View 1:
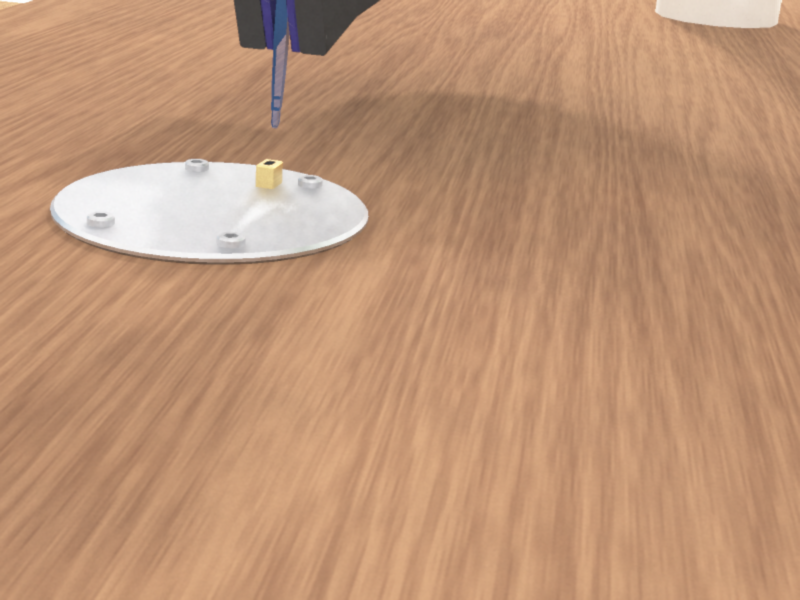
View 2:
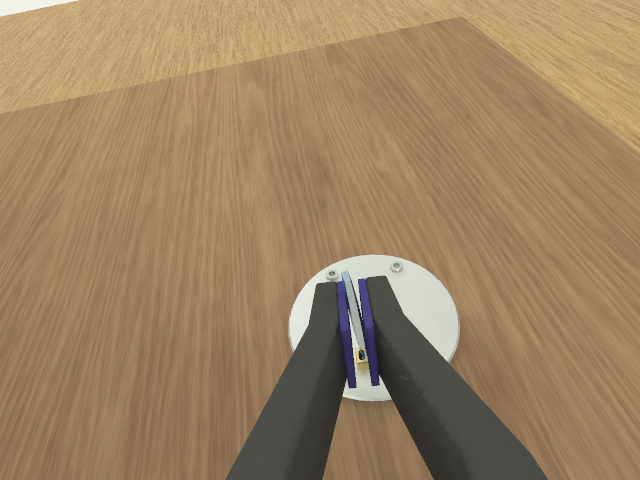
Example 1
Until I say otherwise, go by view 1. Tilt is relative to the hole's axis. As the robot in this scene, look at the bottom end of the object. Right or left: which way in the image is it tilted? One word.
left
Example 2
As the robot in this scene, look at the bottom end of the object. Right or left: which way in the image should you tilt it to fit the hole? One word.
right
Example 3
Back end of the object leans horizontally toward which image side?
Right
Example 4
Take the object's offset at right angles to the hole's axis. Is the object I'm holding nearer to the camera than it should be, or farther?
It's farther than it should be.
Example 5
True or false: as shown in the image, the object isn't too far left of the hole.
True
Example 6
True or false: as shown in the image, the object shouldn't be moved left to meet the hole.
False
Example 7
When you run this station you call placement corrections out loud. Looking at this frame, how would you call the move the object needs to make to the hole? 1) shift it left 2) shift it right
1
